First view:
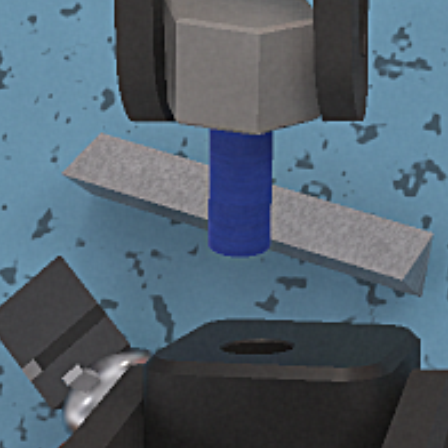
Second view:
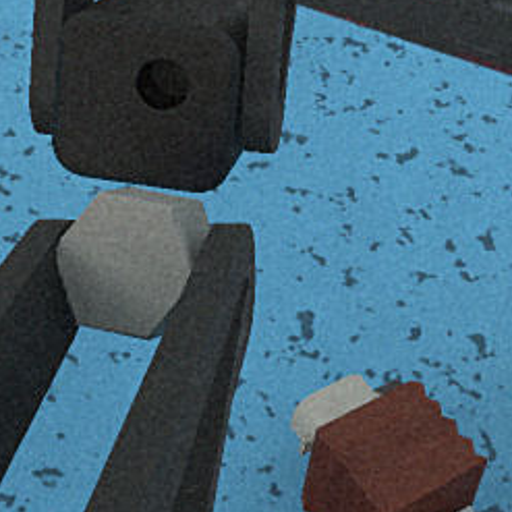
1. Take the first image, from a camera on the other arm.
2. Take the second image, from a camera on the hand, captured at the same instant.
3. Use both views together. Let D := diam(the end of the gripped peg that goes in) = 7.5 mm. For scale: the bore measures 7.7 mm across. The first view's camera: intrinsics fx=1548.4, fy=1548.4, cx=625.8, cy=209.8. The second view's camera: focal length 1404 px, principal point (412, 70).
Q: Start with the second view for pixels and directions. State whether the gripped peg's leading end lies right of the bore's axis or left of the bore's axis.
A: Right

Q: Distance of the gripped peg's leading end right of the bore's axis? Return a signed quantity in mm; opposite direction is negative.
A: 6.0

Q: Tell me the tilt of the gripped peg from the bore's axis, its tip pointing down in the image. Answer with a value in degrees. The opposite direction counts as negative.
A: 15.0

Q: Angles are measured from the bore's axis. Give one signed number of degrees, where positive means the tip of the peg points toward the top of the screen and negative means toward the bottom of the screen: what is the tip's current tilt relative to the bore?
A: -15.0

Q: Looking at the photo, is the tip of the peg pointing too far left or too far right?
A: It's pointing too far right.

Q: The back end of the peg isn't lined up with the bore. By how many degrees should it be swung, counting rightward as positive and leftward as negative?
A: +4.0°

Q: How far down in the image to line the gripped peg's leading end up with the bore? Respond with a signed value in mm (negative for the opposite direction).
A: -21.5

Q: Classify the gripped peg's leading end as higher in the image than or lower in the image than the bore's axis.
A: Lower
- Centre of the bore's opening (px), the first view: (257, 346)
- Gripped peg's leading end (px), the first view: (239, 244)
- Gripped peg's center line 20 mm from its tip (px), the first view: (242, 91)
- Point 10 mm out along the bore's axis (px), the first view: (257, 258)
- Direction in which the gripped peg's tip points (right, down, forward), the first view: [-0.11, 0.92, 0.37]
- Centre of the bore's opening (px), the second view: (161, 85)
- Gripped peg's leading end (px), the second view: (195, 244)
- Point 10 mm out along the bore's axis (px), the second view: (144, 102)
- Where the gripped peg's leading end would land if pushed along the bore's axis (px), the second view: (207, 225)
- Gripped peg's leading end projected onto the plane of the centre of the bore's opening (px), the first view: (239, 309)

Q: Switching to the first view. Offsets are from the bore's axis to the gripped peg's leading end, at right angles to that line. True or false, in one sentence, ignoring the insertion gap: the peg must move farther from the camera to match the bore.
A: False, it must not move farther from the camera.

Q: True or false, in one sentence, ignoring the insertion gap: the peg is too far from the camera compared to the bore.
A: True, it is too far from the camera.

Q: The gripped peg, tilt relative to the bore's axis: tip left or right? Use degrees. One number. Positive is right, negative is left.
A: -1.3

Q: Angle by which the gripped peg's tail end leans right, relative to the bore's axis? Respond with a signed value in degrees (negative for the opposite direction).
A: 1.3
